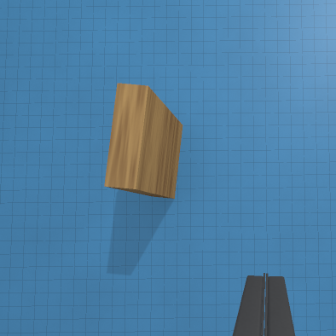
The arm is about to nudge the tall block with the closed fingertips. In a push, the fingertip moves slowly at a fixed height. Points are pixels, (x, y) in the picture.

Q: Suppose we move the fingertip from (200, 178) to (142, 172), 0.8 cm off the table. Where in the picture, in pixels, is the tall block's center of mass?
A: (150, 150)

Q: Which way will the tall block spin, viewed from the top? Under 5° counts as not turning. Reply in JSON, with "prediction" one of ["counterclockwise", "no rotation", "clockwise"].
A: {"prediction": "clockwise"}
